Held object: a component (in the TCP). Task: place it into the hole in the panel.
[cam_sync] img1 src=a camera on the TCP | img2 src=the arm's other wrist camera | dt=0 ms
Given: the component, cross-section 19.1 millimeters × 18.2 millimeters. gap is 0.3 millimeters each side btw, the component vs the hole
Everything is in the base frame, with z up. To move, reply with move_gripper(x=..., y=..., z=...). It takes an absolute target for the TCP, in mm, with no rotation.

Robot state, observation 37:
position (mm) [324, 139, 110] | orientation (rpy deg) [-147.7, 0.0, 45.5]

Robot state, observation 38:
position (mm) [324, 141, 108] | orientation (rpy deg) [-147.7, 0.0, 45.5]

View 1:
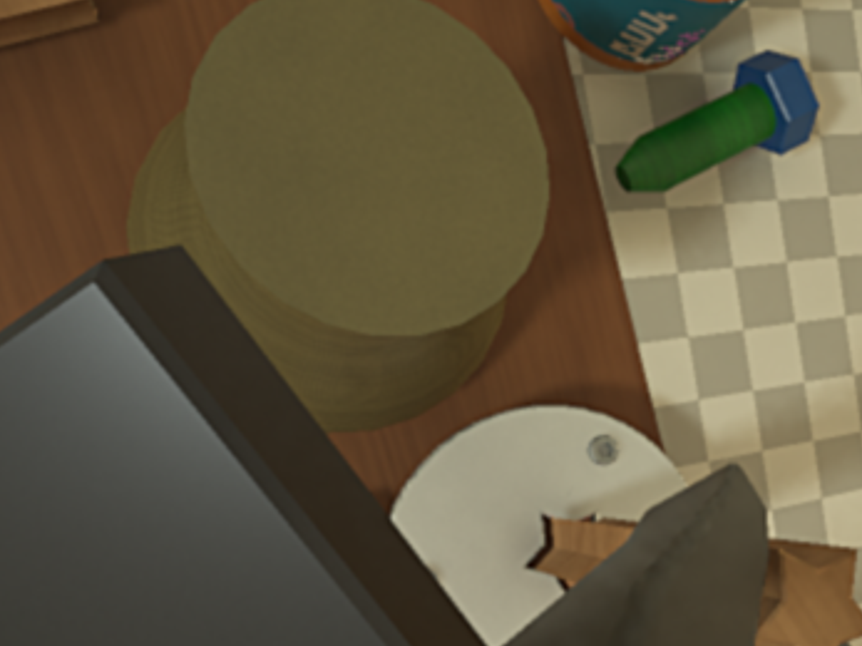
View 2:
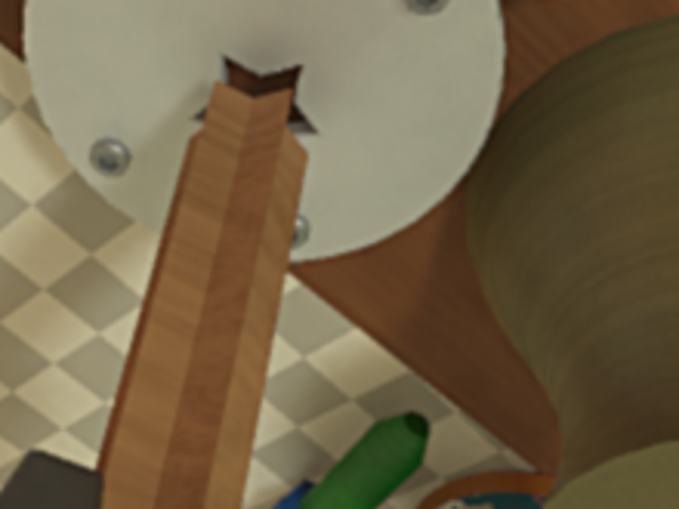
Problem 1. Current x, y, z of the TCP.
[324, 141, 108]
